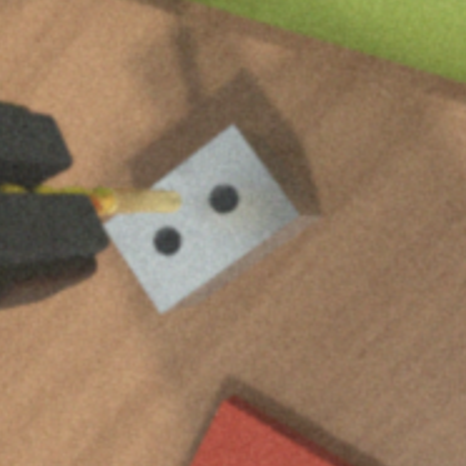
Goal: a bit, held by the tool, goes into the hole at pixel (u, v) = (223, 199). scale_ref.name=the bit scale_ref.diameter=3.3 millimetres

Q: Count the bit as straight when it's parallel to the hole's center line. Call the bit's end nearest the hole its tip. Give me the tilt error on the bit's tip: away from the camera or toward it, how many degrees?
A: Away from the camera, 2°

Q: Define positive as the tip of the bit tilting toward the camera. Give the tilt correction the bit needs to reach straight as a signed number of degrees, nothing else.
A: 2

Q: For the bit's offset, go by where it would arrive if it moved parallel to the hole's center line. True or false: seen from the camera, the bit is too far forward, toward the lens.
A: False

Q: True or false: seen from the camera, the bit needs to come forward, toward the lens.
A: True

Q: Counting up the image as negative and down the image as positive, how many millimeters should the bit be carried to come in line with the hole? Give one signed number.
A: -1.0 mm

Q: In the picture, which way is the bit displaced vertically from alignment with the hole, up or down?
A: Down

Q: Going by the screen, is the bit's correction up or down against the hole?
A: The correction is up on the screen.
